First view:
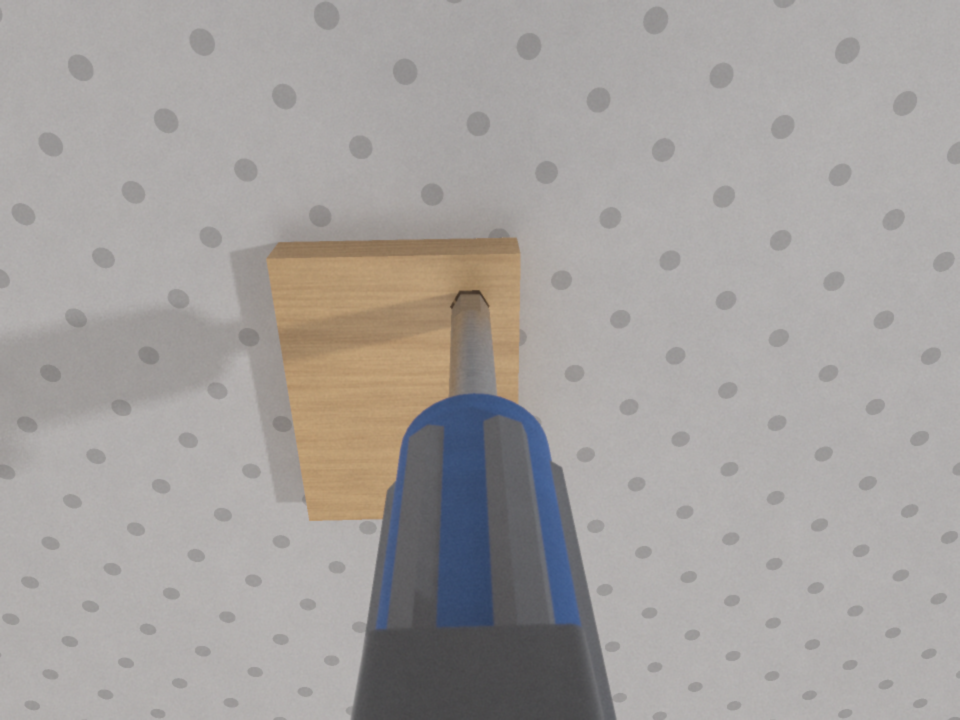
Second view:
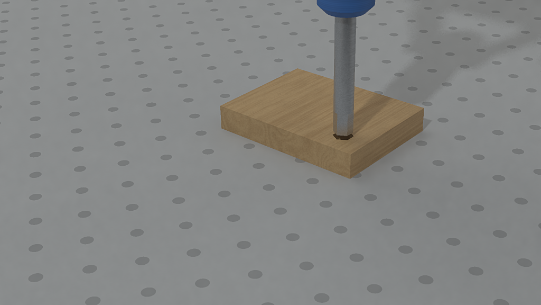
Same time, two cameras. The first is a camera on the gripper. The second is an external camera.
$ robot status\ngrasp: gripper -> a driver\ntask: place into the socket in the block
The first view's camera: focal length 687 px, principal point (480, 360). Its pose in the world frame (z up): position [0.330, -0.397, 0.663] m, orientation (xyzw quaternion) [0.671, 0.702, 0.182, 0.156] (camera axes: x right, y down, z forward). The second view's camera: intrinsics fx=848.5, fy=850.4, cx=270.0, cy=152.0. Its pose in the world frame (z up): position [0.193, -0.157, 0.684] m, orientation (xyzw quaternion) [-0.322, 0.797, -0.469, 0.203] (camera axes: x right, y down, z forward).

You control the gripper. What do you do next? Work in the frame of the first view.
It's lined up and straight, so slide it straight in.
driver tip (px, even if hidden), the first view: (470, 308)
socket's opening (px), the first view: (469, 306)
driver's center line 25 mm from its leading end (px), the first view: (472, 363)
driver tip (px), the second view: (343, 132)
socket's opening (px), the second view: (343, 135)
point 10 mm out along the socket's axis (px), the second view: (343, 113)
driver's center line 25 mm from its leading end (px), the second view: (344, 75)
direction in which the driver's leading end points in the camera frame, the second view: [0.02, 0.88, 0.48]
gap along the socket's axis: 1.4 mm
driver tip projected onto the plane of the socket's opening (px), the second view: (342, 135)
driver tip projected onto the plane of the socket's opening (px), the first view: (470, 306)
